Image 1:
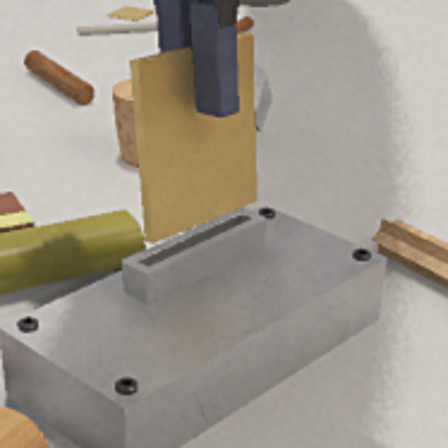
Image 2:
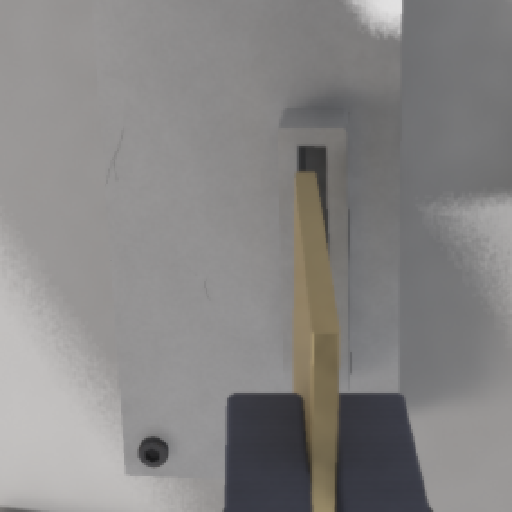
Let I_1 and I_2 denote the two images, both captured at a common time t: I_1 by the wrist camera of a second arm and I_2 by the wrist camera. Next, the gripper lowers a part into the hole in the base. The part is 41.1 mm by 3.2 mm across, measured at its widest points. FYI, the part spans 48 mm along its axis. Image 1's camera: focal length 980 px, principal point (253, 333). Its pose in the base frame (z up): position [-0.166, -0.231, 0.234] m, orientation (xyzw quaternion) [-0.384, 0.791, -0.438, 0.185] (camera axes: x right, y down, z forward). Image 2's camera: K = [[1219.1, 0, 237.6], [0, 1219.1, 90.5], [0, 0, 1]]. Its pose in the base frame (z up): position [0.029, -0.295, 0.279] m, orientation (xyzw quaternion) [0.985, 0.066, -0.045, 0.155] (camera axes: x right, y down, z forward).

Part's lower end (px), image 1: (203, 220)
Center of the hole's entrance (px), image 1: (197, 238)
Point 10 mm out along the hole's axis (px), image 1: (197, 206)
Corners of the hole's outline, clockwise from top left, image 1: (137, 260), (241, 213), (252, 218), (148, 266)
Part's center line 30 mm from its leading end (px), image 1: (198, 116)
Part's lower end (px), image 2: (303, 294)
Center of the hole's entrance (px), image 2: (314, 272)
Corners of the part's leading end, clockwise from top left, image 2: (294, 171), (315, 171), (312, 410), (292, 410)
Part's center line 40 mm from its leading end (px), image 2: (319, 446)
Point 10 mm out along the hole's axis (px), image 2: (311, 301)
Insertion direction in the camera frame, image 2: [0.11, -0.30, 0.95]
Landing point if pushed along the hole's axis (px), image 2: (305, 278)
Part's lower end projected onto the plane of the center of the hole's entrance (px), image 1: (203, 239)

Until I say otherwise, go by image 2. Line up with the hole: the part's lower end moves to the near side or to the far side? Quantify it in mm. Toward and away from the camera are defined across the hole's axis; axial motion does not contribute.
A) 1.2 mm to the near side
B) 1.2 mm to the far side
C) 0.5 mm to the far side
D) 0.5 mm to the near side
A

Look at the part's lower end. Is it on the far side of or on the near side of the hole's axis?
Far side

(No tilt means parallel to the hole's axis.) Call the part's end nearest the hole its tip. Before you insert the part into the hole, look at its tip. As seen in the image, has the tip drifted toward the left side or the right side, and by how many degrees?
The left side, 6 degrees

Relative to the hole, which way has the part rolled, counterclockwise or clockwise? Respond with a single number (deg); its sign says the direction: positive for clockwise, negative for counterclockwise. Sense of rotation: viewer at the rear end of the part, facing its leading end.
2

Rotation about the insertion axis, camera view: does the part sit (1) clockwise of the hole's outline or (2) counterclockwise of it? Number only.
1
